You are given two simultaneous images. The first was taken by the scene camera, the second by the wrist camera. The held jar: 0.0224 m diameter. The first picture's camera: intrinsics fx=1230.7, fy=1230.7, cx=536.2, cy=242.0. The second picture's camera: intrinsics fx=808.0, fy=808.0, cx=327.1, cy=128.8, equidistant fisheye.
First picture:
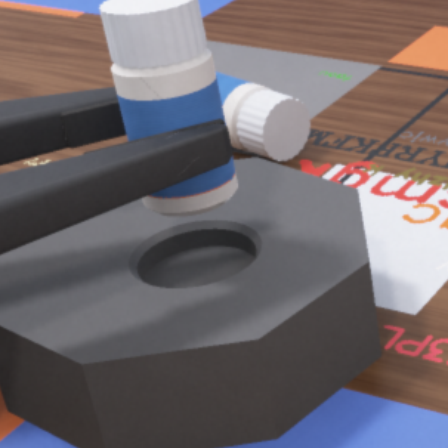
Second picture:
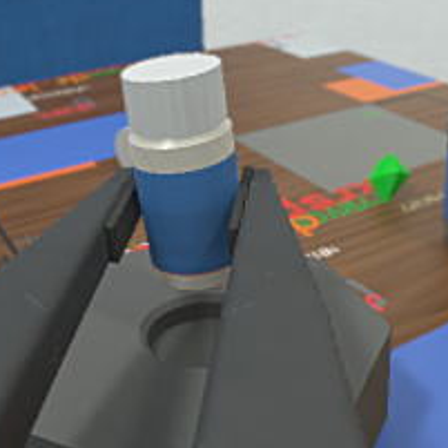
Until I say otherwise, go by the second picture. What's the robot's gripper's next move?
Swing the held jar's upper end 5 deg right, pivoting on its lower end. Then guide it straight in.
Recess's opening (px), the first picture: [196, 252]
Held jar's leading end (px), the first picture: [192, 200]
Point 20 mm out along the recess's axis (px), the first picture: [180, 180]
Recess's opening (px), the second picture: [205, 327]
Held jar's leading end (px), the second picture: [202, 272]
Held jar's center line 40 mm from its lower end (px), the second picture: [176, 108]
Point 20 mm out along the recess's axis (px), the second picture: [199, 254]
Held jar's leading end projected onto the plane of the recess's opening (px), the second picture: [207, 324]
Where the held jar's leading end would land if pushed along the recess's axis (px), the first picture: [202, 250]
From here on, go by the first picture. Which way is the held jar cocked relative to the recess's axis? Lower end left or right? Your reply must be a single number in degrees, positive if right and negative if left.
1
